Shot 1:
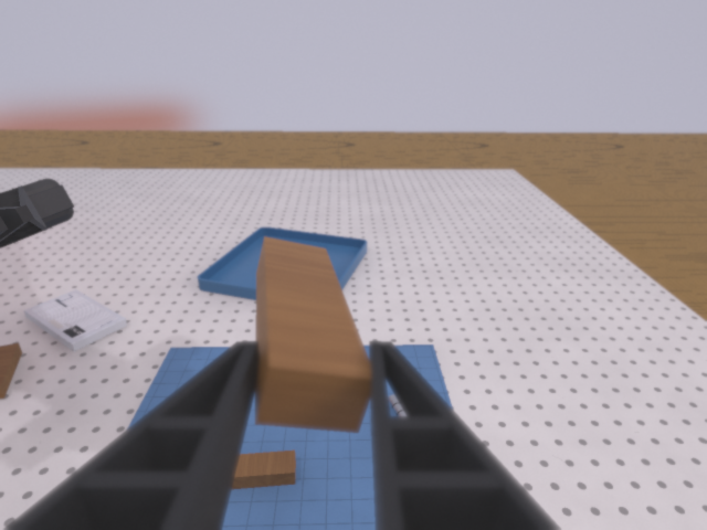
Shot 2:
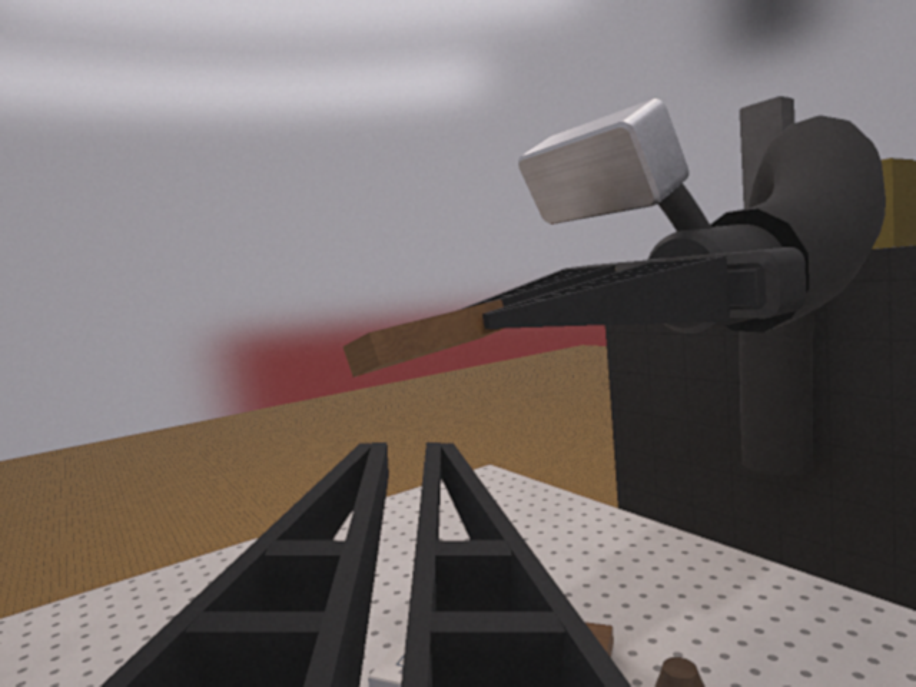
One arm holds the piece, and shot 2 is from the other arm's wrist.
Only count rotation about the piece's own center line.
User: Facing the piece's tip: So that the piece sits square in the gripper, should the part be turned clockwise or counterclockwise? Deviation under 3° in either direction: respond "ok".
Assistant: Clockwise

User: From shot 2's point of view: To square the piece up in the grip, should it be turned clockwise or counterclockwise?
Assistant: Clockwise

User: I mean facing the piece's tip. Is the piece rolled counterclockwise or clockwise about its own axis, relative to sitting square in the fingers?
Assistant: Counterclockwise

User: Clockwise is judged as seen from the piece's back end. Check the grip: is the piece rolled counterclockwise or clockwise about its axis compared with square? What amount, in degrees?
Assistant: Clockwise, 16°
